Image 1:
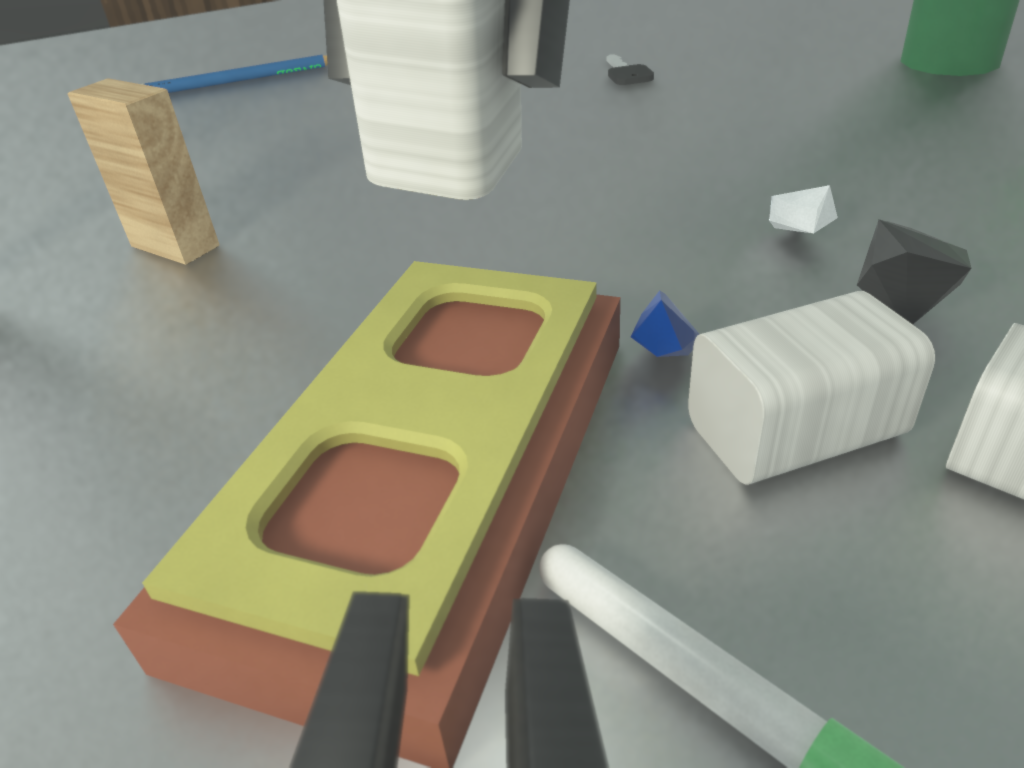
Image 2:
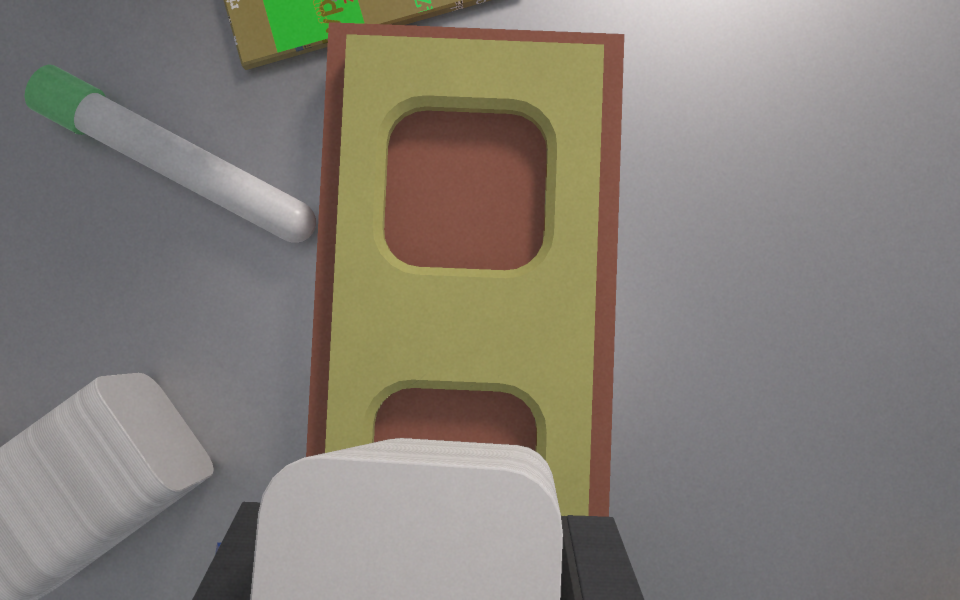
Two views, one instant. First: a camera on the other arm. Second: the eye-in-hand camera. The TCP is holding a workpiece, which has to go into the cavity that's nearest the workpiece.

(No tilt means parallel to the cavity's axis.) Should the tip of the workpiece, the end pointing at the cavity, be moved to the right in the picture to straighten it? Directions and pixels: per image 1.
Yes
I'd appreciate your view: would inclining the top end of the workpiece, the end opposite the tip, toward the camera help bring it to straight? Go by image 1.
No
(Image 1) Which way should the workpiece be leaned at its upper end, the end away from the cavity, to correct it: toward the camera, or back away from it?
Back away from it
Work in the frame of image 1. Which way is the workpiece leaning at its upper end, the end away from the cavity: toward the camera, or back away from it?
Toward the camera
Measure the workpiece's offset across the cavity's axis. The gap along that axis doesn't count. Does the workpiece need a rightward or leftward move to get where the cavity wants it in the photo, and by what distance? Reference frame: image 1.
Rightward, 0.6 mm
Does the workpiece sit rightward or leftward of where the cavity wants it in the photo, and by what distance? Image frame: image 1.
Leftward, 0.6 mm
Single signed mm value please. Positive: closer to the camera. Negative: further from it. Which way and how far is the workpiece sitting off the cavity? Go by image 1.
-3.2
